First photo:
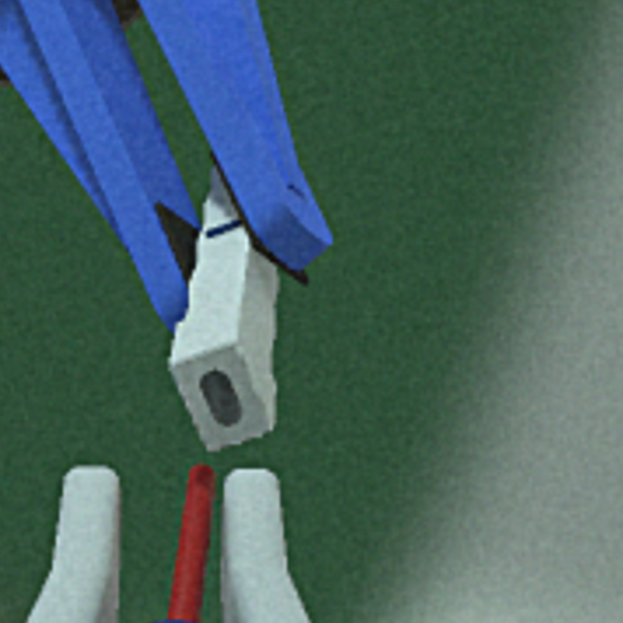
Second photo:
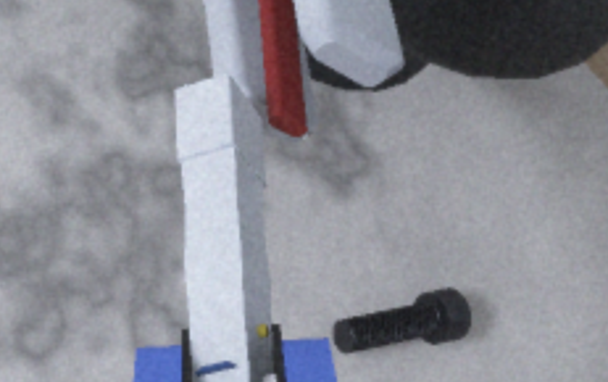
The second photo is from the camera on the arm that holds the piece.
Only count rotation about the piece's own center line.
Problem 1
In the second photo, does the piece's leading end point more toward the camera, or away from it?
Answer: Away

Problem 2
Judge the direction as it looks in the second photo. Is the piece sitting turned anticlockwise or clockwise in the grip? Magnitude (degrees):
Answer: 22° anticlockwise

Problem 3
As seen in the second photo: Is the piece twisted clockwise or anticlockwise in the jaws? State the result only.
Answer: Anticlockwise
